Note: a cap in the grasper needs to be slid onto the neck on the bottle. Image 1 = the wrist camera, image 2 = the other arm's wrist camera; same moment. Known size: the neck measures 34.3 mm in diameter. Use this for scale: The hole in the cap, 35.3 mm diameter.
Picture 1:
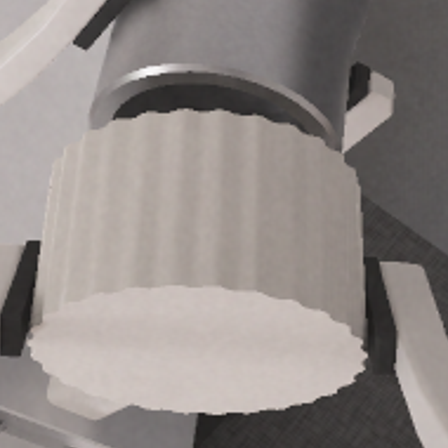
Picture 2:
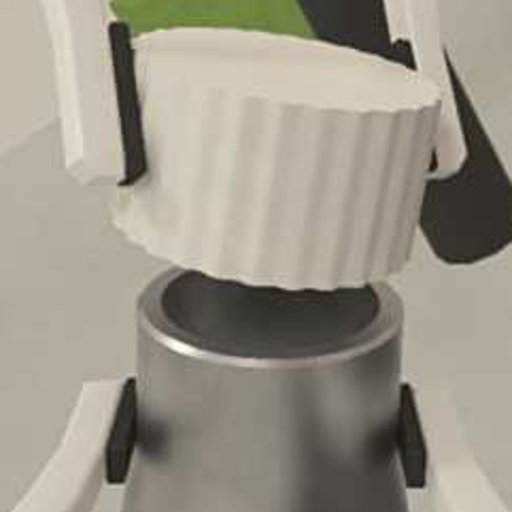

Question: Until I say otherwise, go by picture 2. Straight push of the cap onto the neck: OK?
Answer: No. Tilt the cap's tail end 8 deg left, pivoting on its leading end. Move the cap 1.4 mm right and 3.2 mm closer to the camera. Then push it straight on.
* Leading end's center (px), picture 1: (204, 191)
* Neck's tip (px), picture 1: (212, 148)
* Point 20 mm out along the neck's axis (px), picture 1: (187, 284)
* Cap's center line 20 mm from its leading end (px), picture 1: (197, 346)
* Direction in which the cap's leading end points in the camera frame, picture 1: [0.04, -0.77, 0.64]
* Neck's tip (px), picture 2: (270, 298)
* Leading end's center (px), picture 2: (261, 223)
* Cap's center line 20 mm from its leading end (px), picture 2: (286, 73)
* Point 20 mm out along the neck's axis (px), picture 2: (274, 148)
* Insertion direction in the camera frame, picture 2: [-0.03, 0.97, 0.26]
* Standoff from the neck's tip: 8.9 mm
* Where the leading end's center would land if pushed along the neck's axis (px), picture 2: (260, 287)
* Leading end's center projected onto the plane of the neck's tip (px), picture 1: (215, 134)
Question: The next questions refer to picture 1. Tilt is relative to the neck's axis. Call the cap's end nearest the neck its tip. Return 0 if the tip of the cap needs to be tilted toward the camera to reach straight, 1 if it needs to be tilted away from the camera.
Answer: 1
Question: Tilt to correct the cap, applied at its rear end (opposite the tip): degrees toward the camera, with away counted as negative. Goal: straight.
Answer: 3°
